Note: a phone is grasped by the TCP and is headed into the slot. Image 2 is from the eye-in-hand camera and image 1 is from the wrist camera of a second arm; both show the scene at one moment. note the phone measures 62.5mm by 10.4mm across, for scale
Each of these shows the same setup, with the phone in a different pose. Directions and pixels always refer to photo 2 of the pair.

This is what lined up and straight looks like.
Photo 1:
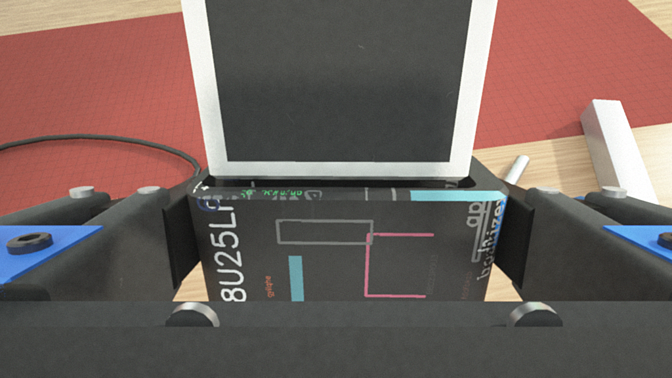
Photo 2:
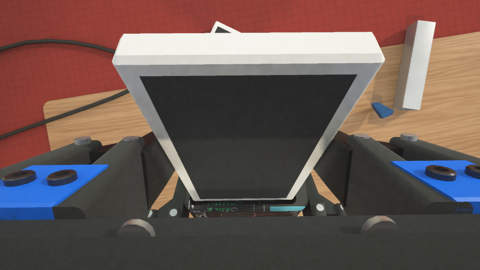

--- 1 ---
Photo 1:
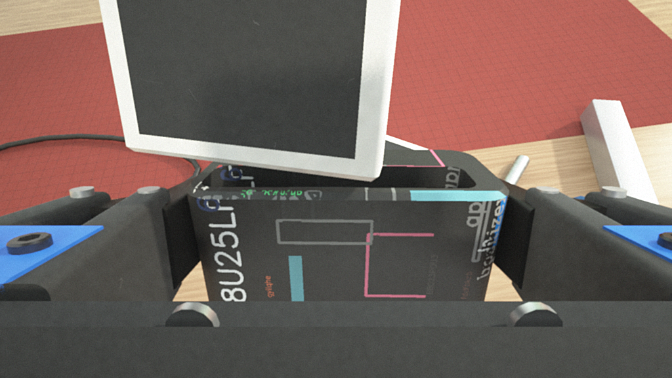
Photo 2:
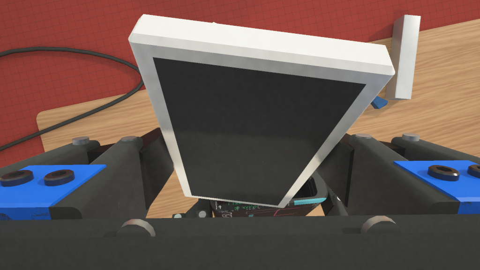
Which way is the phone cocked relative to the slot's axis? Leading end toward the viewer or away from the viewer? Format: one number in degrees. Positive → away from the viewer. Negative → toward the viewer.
-3
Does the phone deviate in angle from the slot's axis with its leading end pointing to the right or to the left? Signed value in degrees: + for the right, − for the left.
-2
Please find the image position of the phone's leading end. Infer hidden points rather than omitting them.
[235, 194]
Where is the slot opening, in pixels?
[266, 189]

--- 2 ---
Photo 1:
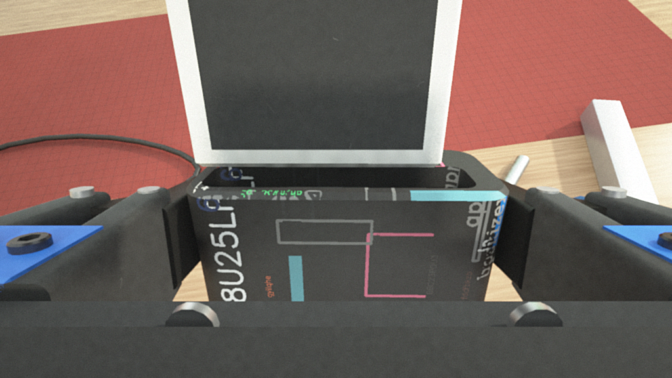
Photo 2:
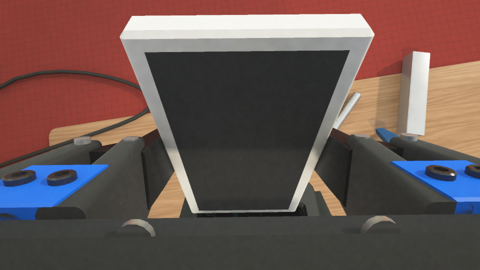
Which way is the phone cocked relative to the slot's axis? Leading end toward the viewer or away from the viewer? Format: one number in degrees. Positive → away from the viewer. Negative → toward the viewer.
0
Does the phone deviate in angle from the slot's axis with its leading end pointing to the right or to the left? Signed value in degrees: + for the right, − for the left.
0
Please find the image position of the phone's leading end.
[243, 205]
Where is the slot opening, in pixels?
[252, 213]

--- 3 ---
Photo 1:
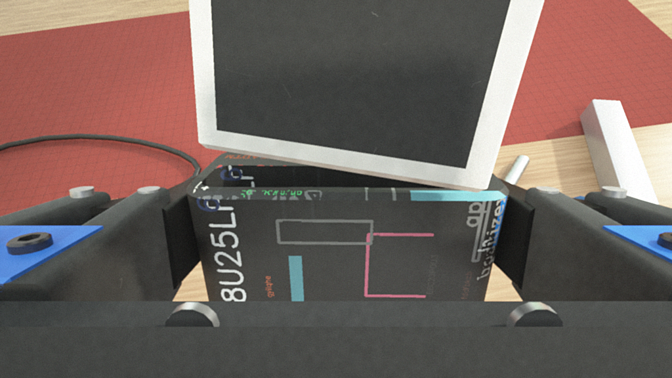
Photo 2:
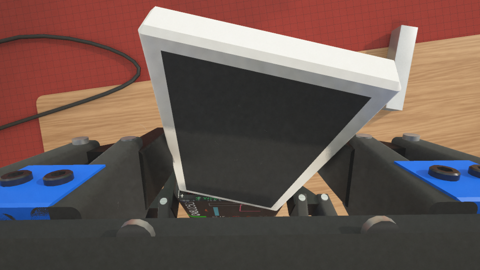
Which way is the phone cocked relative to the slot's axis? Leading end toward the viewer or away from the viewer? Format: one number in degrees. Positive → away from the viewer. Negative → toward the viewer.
0
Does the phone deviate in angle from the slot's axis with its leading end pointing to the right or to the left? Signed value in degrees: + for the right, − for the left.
-6
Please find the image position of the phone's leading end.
[229, 193]
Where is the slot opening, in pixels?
[230, 183]
